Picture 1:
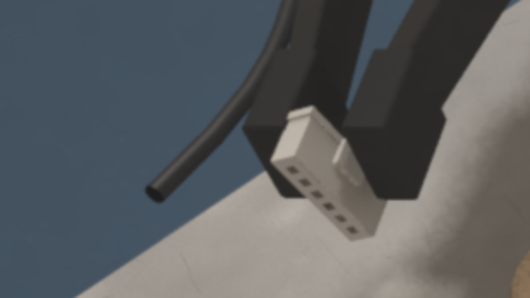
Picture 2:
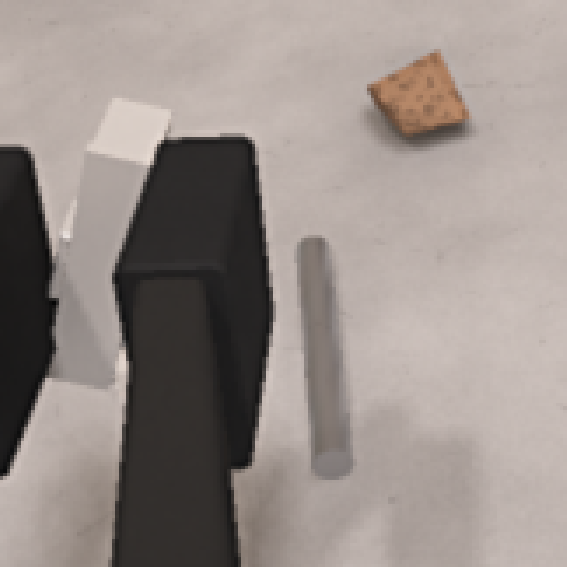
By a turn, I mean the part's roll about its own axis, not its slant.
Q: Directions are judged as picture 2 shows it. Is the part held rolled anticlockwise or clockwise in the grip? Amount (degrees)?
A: 18 degrees clockwise

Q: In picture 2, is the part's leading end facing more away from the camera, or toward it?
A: away

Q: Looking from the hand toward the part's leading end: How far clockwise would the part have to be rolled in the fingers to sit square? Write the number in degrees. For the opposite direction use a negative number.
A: -18

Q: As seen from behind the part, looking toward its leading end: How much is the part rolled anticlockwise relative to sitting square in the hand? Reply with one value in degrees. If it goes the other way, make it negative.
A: -18

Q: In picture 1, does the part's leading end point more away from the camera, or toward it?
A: toward
